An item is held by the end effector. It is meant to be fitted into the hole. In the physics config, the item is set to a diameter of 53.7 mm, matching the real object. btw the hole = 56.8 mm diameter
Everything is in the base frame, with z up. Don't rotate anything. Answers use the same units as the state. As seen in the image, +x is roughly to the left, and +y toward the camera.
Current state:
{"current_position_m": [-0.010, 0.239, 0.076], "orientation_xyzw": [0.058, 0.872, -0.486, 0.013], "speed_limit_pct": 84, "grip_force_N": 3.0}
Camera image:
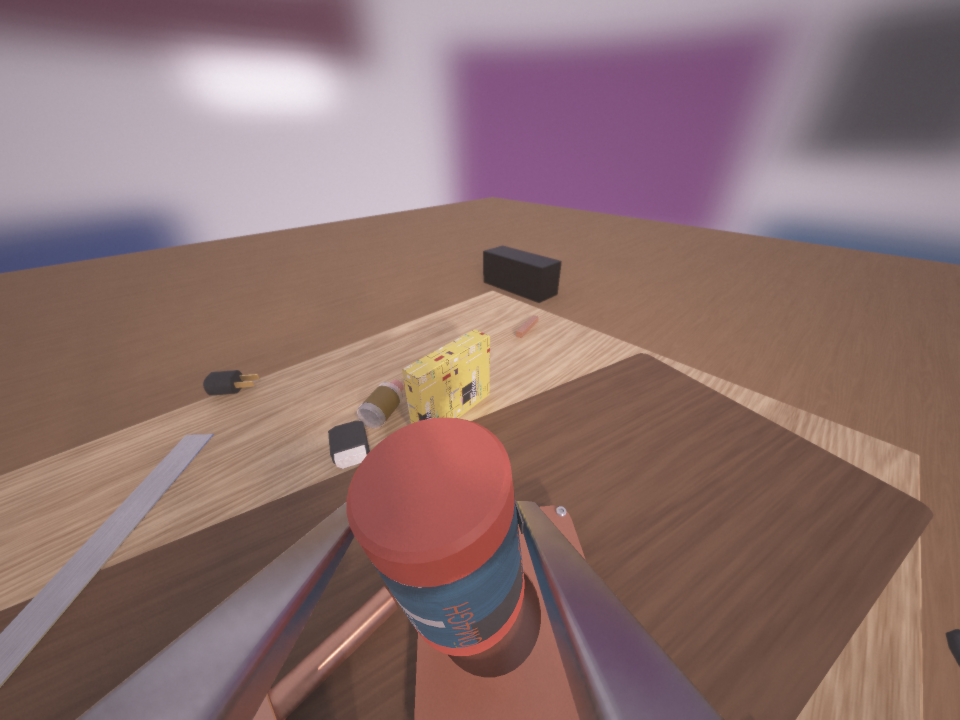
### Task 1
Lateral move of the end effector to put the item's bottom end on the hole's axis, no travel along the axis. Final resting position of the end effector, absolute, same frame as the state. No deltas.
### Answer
[-0.021, 0.235, 0.076]
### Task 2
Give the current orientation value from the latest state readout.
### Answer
[0.058, 0.872, -0.486, 0.013]
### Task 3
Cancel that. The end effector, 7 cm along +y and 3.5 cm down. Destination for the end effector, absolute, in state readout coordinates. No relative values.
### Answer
[-0.010, 0.309, 0.041]
